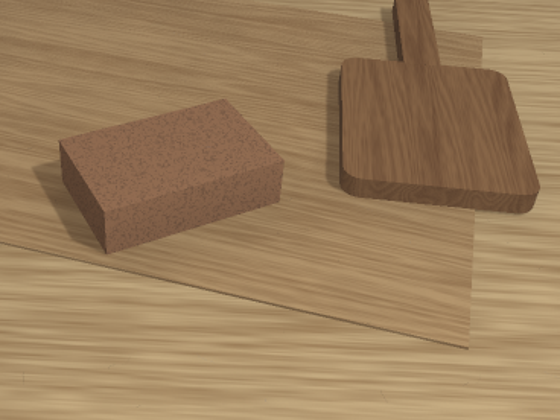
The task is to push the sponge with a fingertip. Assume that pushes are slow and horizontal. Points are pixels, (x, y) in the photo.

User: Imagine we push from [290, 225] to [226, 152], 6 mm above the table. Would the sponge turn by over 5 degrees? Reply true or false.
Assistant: true
